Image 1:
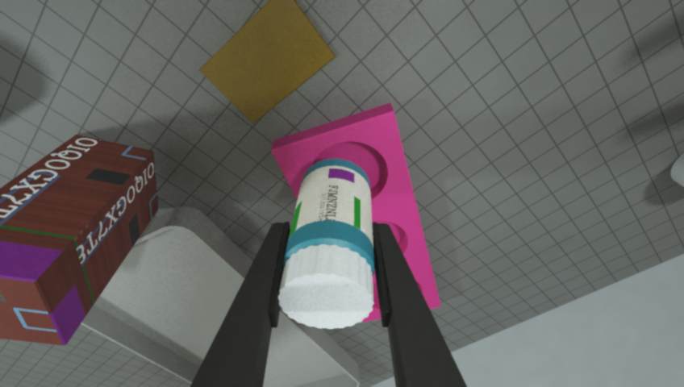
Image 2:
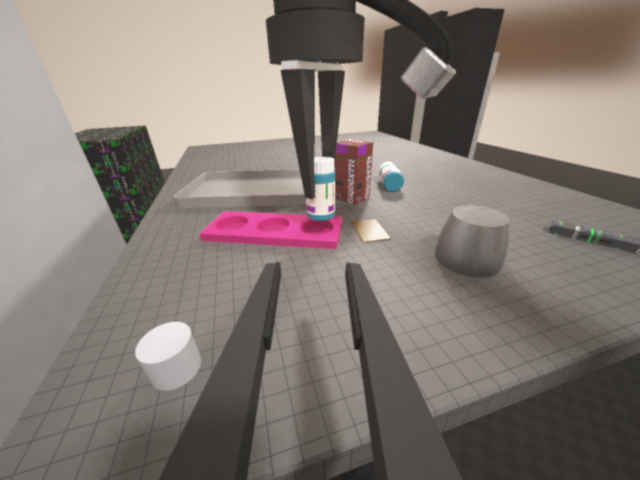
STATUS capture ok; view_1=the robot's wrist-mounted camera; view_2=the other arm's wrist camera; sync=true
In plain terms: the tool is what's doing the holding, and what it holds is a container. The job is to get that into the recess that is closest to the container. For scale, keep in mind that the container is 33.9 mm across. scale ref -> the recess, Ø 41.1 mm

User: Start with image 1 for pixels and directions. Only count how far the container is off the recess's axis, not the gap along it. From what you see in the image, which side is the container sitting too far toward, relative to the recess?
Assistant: The left
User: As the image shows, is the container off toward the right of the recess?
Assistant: No
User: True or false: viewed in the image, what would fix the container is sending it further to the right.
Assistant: True
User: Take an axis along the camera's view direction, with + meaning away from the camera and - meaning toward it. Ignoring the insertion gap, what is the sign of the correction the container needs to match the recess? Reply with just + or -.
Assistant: +
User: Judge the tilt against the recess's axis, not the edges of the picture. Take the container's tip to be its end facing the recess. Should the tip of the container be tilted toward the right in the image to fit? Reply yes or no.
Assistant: no
